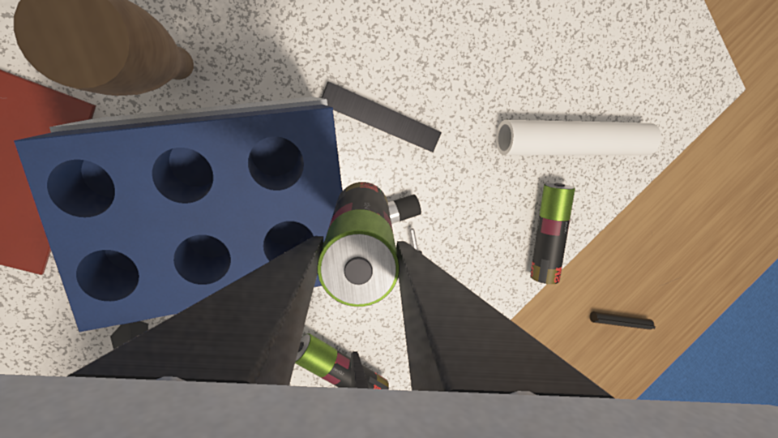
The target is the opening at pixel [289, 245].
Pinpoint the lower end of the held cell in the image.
(362, 206)
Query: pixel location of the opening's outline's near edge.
(279, 223)
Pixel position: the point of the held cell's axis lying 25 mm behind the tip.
(361, 223)
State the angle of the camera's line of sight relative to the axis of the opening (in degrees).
19
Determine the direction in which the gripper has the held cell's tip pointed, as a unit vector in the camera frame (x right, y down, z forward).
[-0.04, -0.26, 0.97]
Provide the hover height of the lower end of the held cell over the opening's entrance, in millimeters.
8.1
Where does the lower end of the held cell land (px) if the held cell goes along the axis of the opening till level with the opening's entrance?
(358, 202)
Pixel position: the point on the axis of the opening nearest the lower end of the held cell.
(290, 252)
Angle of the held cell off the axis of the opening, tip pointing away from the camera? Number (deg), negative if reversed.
6
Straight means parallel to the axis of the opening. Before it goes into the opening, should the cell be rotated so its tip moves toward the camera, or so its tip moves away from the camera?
It should be rotated so its tip moves toward the camera.
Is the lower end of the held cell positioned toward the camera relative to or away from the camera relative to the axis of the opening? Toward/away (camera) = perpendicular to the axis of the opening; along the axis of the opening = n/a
toward
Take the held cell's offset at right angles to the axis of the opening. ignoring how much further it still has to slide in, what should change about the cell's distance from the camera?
make it farther
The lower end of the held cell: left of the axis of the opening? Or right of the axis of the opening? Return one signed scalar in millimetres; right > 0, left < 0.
33.5
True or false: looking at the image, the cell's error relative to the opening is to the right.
True
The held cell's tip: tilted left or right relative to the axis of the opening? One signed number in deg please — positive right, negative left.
11
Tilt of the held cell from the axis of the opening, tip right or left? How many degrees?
11° right
